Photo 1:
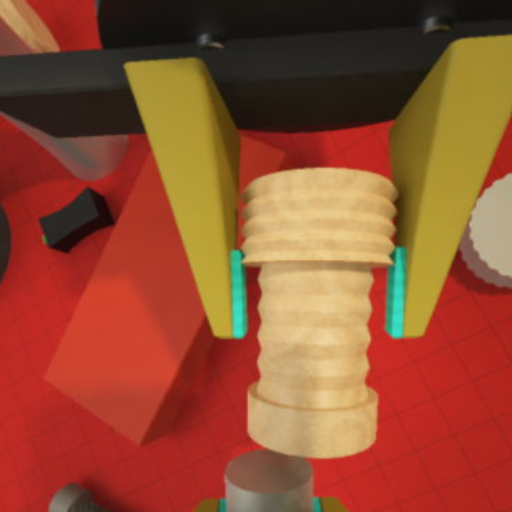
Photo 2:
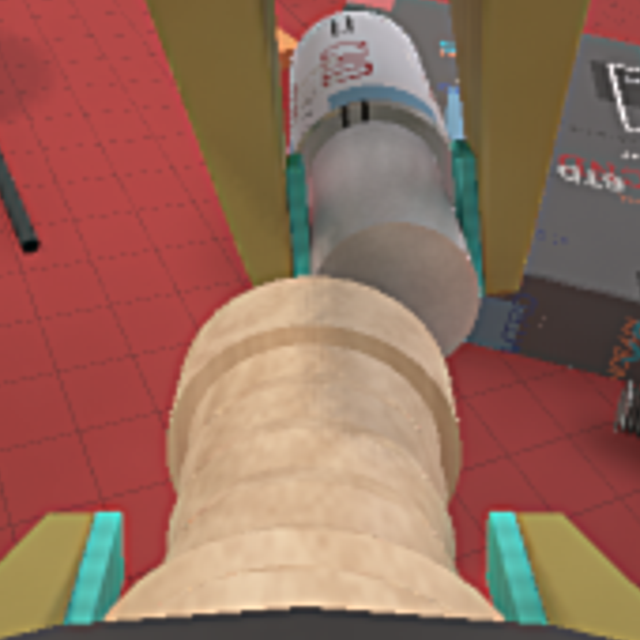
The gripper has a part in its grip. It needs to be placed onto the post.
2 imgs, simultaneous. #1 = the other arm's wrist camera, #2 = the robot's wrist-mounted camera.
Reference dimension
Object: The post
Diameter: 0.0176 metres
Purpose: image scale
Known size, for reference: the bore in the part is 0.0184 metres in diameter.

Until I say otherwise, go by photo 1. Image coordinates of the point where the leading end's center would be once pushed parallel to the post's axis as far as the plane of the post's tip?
[310, 451]
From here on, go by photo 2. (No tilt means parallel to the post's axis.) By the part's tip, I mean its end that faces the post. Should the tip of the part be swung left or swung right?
It should be swung left.
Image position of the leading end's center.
[314, 396]
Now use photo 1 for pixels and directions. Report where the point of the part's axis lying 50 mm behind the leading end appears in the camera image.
[317, 193]
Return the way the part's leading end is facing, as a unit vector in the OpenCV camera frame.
[-0.01, 0.99, 0.12]
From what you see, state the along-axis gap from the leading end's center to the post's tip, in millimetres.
4.9 mm
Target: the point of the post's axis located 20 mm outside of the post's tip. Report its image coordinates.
[267, 371]
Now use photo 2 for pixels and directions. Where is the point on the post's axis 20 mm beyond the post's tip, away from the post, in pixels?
[417, 418]
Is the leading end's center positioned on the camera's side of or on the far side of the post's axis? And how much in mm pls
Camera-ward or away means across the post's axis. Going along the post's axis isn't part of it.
far side, 7.3 mm
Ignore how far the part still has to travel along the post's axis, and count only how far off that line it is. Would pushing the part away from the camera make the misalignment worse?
Yes
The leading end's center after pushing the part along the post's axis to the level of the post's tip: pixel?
[314, 368]
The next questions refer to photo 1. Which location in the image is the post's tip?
[269, 468]
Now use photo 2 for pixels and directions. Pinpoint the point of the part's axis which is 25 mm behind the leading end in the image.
[309, 594]
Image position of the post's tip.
[395, 299]
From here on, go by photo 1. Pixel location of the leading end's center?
[310, 429]
